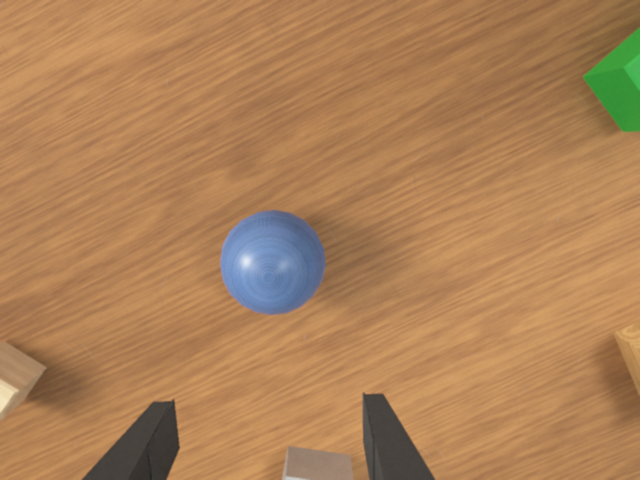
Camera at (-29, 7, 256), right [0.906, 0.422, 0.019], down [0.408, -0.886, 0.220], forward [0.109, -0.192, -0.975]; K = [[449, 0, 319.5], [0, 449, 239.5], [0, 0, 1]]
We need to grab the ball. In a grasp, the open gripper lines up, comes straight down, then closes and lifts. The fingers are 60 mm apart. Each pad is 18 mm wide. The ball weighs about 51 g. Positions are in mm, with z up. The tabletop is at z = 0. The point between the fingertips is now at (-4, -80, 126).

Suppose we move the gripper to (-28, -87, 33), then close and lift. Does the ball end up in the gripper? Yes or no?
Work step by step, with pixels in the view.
Open fingertips: (180, 309) and (295, 305)
Their height above the table: 33 mm
Way in: a finger hits the ball at (293, 299).
Answer: No
